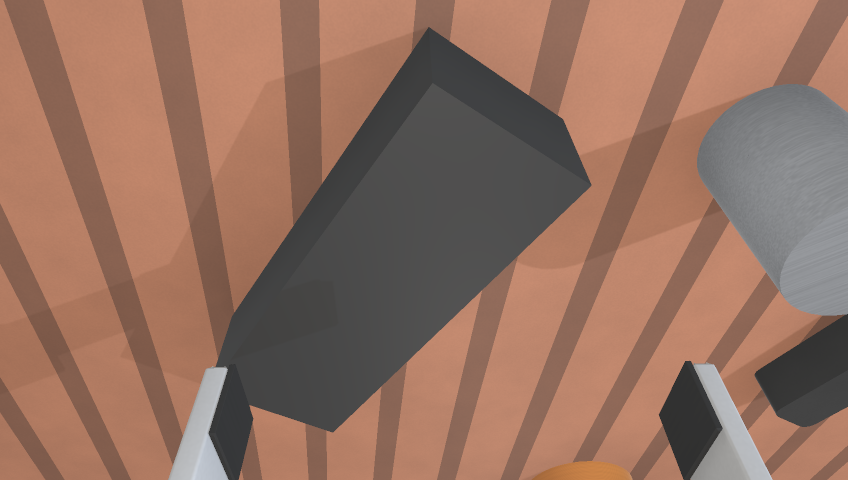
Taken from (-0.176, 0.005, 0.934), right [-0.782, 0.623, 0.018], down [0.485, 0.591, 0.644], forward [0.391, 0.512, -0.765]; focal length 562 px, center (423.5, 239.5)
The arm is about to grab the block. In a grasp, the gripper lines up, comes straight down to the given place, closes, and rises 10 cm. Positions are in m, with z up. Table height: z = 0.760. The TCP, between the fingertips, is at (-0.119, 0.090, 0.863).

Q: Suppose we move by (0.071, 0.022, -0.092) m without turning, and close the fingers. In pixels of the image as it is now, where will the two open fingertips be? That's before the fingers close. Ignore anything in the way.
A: (224, 291) and (448, 289)

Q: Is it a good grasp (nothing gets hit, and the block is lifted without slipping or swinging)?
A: No.
